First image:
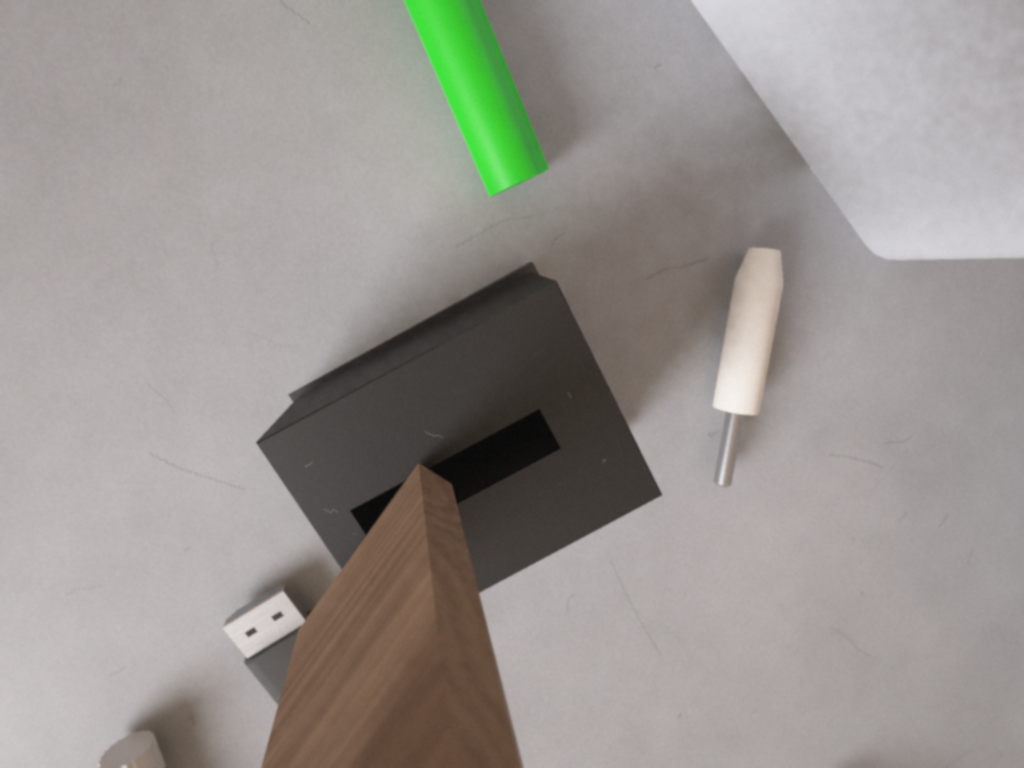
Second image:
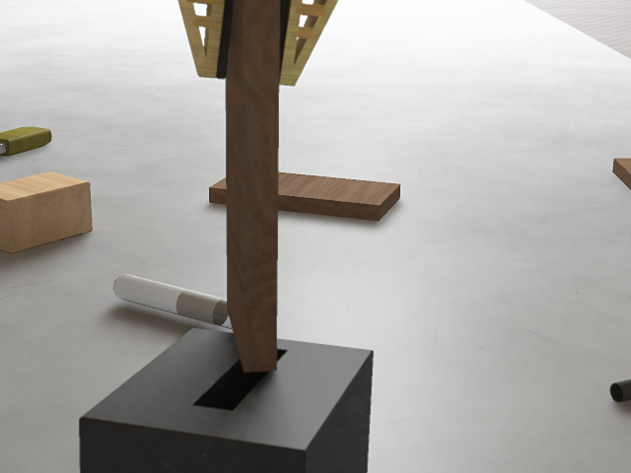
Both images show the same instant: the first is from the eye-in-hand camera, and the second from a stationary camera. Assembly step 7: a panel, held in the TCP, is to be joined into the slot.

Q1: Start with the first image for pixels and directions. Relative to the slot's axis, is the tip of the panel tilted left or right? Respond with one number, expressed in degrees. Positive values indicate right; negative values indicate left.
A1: -3.7
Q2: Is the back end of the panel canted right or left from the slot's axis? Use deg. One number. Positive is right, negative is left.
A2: 3.7
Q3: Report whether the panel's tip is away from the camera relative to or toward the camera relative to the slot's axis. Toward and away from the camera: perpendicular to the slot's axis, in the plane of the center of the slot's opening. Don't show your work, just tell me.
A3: Away
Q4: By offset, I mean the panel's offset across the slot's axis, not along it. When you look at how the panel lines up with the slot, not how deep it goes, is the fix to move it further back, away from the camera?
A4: No
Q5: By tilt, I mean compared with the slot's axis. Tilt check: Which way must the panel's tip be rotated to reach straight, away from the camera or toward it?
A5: The tip must be rotated 2.8° toward the camera.
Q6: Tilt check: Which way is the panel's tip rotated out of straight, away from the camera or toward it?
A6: The tip is rotated 2.8° away from the camera.
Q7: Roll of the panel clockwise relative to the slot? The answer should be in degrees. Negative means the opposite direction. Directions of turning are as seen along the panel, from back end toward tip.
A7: -25.5
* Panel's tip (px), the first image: (375, 556)
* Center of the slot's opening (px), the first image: (456, 479)
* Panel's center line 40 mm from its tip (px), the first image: (362, 728)
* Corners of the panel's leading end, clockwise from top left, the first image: (418, 462), (451, 483), (333, 647), (298, 628)
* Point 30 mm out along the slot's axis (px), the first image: (462, 571)
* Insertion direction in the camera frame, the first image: [-0.11, -0.22, 0.97]
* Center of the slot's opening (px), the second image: (243, 375)
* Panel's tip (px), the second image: (250, 338)
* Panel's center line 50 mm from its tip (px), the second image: (250, 108)
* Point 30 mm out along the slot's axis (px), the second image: (246, 228)
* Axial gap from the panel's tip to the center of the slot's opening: 2 mm
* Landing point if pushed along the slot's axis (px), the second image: (250, 345)
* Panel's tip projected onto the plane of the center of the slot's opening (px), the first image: (376, 551)
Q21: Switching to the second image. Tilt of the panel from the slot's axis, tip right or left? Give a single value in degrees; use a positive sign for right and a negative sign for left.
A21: 1.2
